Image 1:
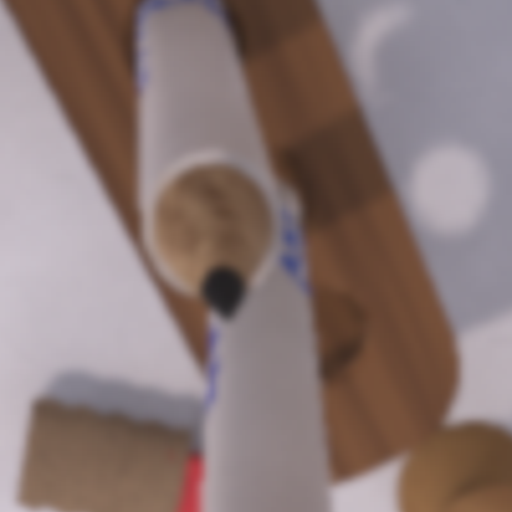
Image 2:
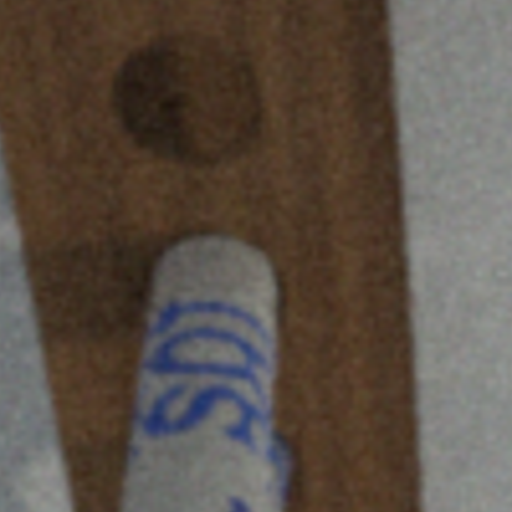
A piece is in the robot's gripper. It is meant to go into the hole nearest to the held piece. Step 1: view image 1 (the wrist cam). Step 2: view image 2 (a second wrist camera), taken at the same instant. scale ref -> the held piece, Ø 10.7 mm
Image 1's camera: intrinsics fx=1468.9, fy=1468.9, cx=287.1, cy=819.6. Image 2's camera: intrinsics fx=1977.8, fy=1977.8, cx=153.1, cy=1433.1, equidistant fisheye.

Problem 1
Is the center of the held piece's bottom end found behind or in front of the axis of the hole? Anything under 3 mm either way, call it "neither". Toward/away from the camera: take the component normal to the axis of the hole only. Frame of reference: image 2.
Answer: neither
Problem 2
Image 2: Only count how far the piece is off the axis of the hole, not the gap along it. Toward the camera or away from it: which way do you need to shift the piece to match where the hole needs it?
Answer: Away
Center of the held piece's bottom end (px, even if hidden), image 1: (257, 216)
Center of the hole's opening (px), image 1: (258, 198)
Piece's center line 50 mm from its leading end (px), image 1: (262, 367)
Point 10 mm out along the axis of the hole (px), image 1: (263, 221)
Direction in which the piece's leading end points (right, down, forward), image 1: [-0.03, -0.62, 0.78]
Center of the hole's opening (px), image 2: (206, 299)
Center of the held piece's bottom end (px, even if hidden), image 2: (214, 283)
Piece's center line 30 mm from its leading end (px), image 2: (200, 449)
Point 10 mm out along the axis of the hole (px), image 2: (195, 349)
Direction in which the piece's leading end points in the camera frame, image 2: [0.06, -0.86, 0.50]
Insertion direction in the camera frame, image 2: [0.12, -0.86, 0.50]
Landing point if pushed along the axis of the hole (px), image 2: (215, 281)
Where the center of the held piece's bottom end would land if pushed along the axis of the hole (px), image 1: (257, 215)
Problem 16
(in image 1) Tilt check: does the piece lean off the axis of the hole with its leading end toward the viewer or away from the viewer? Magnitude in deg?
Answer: Toward, 0.3°
